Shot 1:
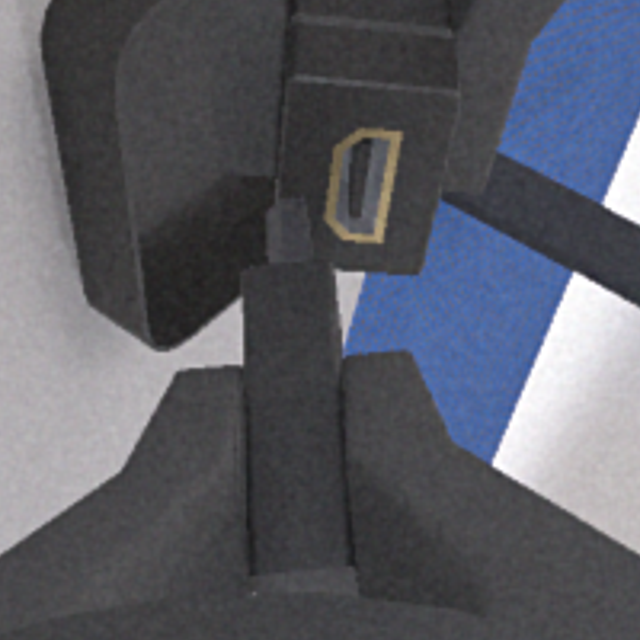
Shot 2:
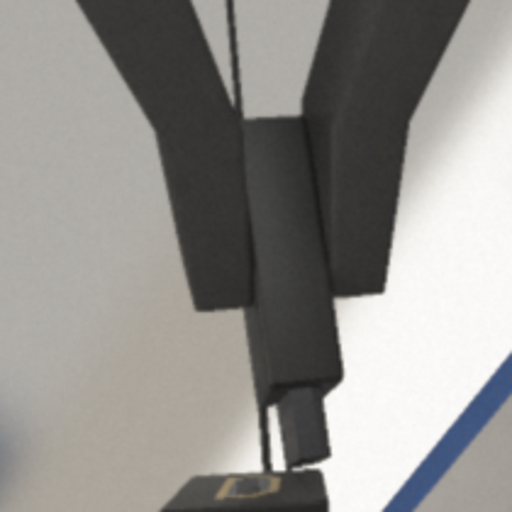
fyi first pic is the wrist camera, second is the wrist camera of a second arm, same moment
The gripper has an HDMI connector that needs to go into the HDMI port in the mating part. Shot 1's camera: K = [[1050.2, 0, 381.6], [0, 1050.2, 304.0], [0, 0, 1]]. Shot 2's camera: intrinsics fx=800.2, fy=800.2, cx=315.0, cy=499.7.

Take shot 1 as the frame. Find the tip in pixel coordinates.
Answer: x=290, y=234
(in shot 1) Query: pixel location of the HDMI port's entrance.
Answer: x=360, y=187
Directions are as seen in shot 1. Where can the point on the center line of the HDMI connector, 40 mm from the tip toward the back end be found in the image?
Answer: x=308, y=575
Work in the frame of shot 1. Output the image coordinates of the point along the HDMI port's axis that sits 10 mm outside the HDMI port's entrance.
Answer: x=362, y=249
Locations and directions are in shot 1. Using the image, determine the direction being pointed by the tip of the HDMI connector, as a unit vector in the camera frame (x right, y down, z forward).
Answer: [-0.09, -0.85, 0.52]
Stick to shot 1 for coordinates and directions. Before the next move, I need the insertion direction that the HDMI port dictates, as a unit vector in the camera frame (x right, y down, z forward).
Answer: [-0.03, -0.74, 0.68]
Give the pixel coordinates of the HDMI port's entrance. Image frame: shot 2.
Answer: x=250, y=486
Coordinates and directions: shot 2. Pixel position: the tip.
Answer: x=308, y=463
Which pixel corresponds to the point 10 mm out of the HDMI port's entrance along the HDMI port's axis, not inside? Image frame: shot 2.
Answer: x=244, y=404
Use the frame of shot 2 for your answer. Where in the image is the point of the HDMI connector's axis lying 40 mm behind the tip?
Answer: x=265, y=162
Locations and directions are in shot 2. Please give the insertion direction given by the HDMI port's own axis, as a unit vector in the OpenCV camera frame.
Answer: [0.06, 0.98, 0.17]
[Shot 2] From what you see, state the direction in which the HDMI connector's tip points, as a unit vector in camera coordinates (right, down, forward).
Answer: [0.14, 0.99, -0.01]
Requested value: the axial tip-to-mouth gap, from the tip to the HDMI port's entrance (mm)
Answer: 1.5 mm
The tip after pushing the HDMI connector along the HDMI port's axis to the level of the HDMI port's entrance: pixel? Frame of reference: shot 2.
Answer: x=309, y=475
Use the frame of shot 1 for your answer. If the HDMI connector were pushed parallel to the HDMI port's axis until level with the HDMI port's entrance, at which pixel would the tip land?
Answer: x=291, y=225
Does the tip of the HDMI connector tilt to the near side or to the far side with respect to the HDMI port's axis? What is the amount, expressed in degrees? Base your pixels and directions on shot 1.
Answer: near side, 11 deg
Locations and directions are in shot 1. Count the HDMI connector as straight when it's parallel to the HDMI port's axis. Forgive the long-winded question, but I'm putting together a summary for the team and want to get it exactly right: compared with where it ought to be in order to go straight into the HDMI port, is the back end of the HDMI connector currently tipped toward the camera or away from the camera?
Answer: Away
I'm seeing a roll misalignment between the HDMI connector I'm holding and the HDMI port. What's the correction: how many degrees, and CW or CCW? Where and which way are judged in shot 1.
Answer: 10° CW
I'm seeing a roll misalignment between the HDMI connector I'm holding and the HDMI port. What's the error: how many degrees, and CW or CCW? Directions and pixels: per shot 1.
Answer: 10° CCW
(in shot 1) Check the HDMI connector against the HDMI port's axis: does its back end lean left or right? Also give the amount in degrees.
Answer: right, 4 deg
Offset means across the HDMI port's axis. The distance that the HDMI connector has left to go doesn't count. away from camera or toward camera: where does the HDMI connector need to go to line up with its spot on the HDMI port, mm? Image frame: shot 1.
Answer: toward camera, 5.9 mm
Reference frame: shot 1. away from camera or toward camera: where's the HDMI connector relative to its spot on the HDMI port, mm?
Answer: away from camera, 5.9 mm
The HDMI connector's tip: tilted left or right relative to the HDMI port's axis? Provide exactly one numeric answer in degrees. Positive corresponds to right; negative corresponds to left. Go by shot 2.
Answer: 4
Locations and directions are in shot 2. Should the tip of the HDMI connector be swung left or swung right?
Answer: It should be swung left.
